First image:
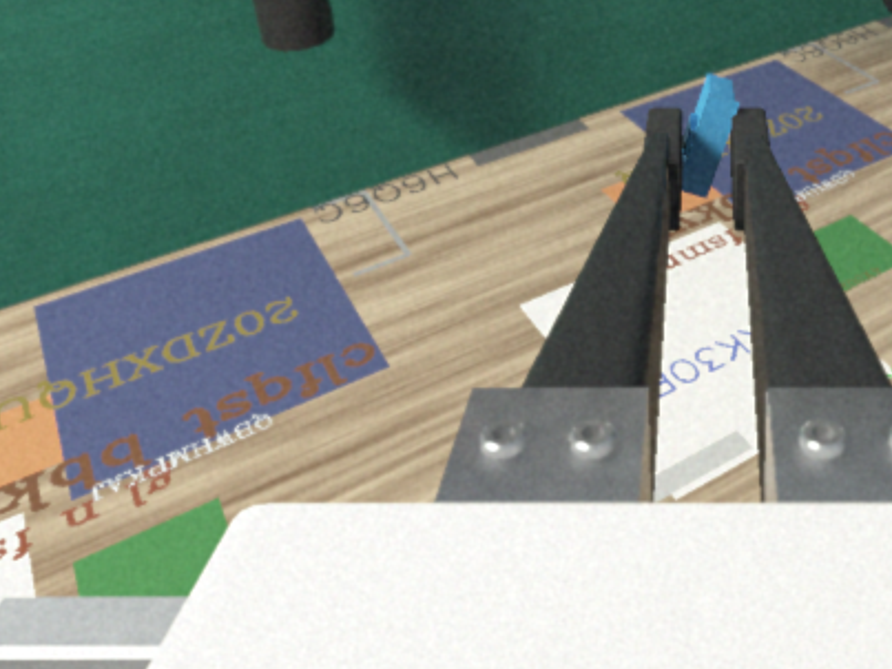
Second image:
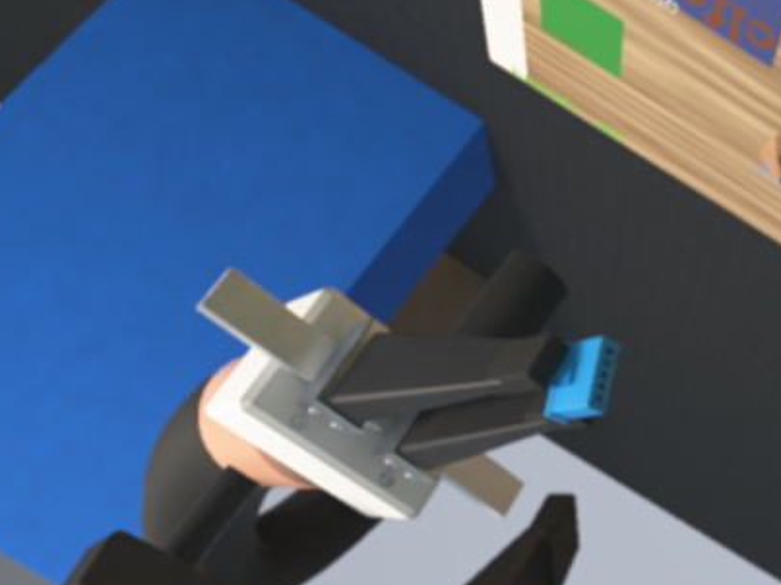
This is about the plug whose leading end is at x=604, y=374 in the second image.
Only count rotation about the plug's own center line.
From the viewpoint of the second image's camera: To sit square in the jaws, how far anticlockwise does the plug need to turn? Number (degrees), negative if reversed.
-18
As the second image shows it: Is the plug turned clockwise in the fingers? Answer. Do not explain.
no
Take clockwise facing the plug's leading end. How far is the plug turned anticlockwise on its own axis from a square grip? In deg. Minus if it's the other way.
18
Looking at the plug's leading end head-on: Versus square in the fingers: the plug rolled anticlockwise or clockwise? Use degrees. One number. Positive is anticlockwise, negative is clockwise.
18
